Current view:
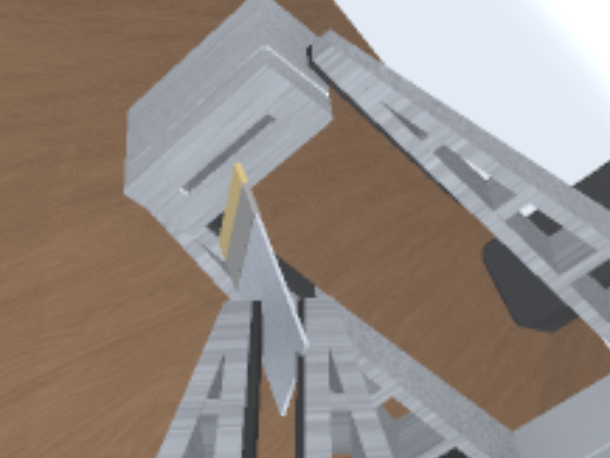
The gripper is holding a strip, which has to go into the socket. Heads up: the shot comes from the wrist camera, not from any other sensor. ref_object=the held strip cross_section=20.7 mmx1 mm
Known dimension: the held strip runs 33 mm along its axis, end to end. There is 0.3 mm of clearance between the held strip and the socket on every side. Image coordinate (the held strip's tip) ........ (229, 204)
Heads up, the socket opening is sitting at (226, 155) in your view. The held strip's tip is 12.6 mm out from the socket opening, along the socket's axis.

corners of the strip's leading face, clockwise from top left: (234, 163), (240, 162), (223, 241), (218, 242)
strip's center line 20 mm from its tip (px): (266, 306)
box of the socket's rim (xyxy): [181, 115, 274, 194]
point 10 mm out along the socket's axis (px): (228, 193)
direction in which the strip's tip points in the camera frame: [-0.34, -0.77, 0.53]
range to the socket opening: 20.6 cm
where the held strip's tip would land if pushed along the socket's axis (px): (226, 155)
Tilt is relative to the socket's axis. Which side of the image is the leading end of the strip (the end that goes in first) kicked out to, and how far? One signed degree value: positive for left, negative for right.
14°
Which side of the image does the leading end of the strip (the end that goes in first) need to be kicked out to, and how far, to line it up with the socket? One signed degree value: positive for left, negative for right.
-14°
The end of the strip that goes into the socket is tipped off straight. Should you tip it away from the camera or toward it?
away
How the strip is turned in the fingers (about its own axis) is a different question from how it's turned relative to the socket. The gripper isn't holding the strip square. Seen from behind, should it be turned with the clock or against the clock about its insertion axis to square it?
It should be turned against the clock.
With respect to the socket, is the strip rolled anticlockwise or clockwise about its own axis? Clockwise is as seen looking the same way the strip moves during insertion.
anticlockwise
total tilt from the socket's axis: 20°
